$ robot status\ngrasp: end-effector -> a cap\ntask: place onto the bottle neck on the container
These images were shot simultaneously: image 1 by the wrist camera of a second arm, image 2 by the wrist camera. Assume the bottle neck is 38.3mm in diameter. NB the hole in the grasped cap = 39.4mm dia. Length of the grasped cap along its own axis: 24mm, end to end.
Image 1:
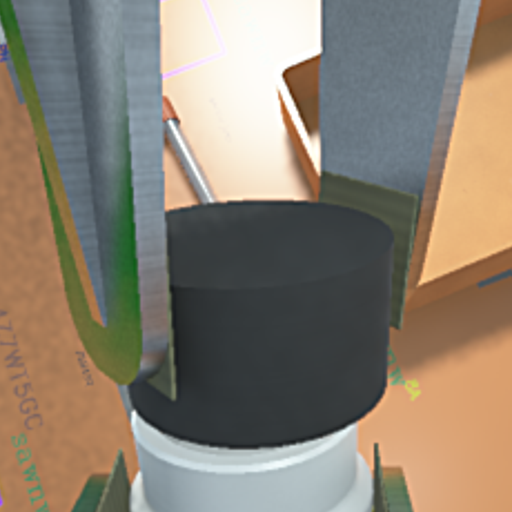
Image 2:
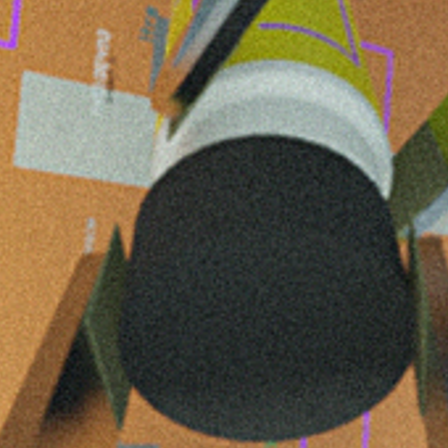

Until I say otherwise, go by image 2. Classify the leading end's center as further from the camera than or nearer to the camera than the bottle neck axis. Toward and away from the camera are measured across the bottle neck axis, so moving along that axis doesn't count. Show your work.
Image 2: leading end at x=265, y=245, bottle neck at x=277, y=235
Image 1: leading end at x=259, y=380, bottle neck at x=245, y=403
Let g be the gap along the axis, d the offset away from image 2's camera, and s the offset to the right in image 2
s ≈ -2.1 mm
In image 2 it looks 1.4 mm out along the axis: 0.61 g + 0.79 d + 0.01 s = 1.4
In image 1 it looks 3.7 mm out along the axis: 0.87 g + 0.42 d - 0.26 s = 3.7
Solving: g = 4.4 mm, d = -1.6 mm
Answer: nearer
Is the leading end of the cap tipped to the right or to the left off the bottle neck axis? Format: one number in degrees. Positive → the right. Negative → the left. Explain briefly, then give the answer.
Leading end at x=265, y=245
20 mm back along its center line: x=270, y=329
If it were straight, that would be at x=270, y=329
The difference has a component of 0.0 px to the left
At about 6.91 px/mm, that's 0.0 / 6.91 = 0.0 mm
Its tail end leans asin(0.0 / 20) = 0° that way
Answer: 0
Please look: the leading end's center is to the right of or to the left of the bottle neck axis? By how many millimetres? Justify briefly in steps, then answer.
Leading end at x=265, y=245, bottle neck at x=277, y=235
Gap along the axis ≈ 4.4 mm
Pushed straight on, it lands at x=264, y=229
Its miss has a component of 12.7 px to the left
Scale that way ≈ 5.95 px/mm
Offset = 12.7 / 5.95 = 2.1 mm
Answer: left, 2.1 mm
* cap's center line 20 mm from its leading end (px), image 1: x=250, y=261
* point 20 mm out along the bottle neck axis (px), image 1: x=235, y=290
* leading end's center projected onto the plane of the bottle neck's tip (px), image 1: x=260, y=403
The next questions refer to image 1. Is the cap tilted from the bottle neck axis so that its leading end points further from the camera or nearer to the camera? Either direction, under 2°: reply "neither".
neither
